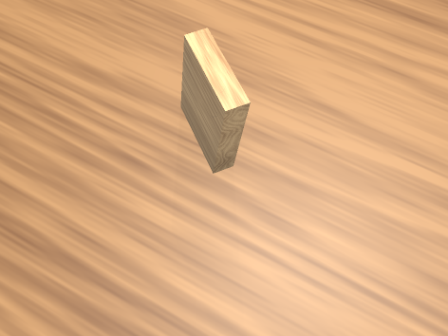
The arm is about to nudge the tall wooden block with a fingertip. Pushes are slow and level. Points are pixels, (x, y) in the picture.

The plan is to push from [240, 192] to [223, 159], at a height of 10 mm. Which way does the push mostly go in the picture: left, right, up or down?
up

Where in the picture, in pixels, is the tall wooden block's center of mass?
[210, 105]

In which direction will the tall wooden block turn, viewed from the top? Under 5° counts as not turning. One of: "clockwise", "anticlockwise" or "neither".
neither
